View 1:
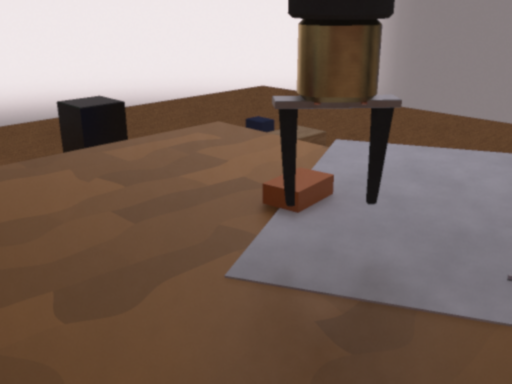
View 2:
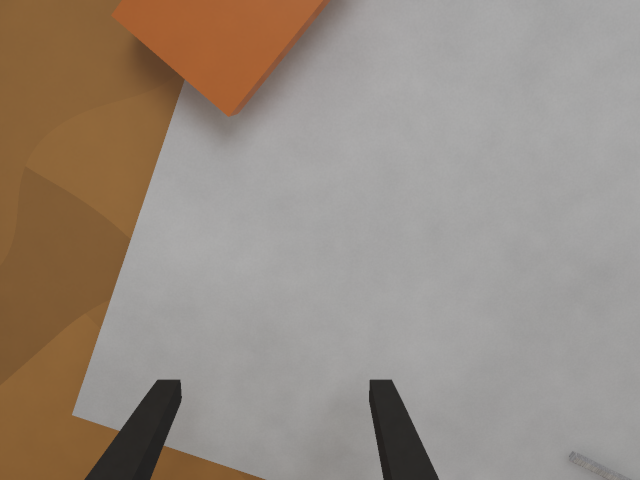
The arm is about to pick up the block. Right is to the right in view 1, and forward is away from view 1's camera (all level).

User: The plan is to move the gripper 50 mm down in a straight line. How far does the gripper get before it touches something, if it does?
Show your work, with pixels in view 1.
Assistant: Path of the gripper's tip: (330, 203) to (328, 259)
Height above the table: 41 mm to -9 mm
After 41 mm, a finger hits the table at (364, 250).
Answer: About 41 mm
